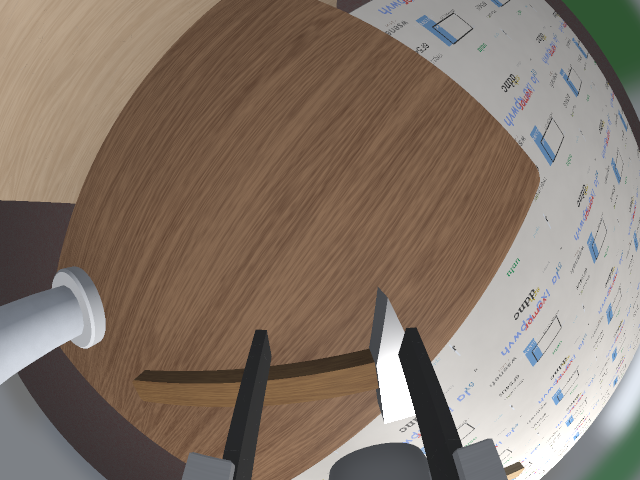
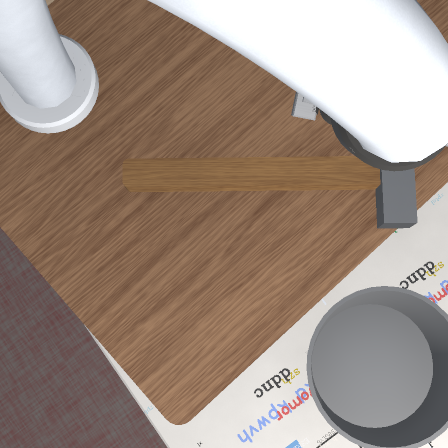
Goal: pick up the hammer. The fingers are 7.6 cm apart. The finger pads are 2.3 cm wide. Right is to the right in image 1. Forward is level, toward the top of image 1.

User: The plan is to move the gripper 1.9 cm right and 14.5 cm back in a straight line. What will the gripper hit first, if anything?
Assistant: The pan
